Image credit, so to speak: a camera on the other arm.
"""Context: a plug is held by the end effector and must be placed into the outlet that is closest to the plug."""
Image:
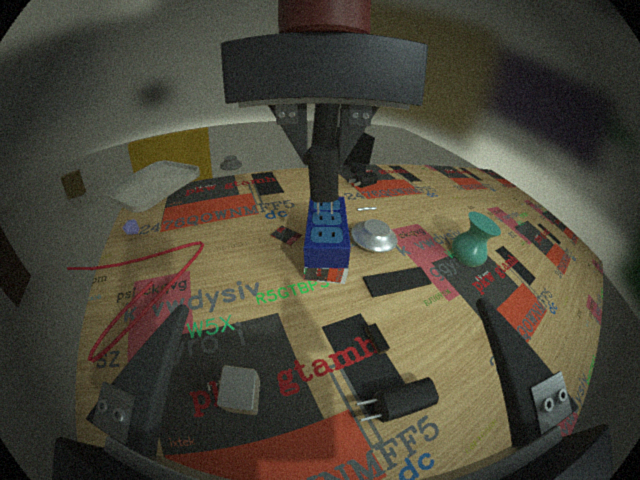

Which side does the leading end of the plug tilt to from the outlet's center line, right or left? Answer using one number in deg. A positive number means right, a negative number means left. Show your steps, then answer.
Leading end at (325, 212)
50 mm back along its center line: (323, 162)
If it were straight, that would be at (326, 163)
The difference has a component of 2.8 px left
At about 1.2 px/mm, that's 2.8 / 1.2 = 2.3 mm
Its back end leans asin(2.3 / 50) = 3° that way, so its leading end points right
=> 3

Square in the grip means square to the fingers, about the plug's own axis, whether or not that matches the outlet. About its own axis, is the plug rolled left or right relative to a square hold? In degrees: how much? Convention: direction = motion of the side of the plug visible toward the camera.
1° right

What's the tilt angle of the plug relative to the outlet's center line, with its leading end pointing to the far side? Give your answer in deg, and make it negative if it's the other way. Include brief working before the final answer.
If it were straight, the plug would be seen about 57° from end-on
It's seen about 58° from end-on
Its back end leans 58 - 57 = 1° to the far side, so its leading end points to the near side
=> -1

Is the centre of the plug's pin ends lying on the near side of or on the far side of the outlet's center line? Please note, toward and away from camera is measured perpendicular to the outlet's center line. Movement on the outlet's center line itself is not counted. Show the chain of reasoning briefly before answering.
Leading end at (325, 212), outlet at (326, 234)
Gap along the axis ≈ 19.4 mm
Pushed straight in, it lands at (324, 229)
Its miss has a component of 4.9 px to the far side
Scale that way ≈ 0.62 px/mm
Offset = 4.9 / 0.62 = 7.9 mm
=> far side
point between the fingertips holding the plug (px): (323, 164)
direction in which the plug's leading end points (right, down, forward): [0.04, 0.78, 0.63]
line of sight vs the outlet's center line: 52°
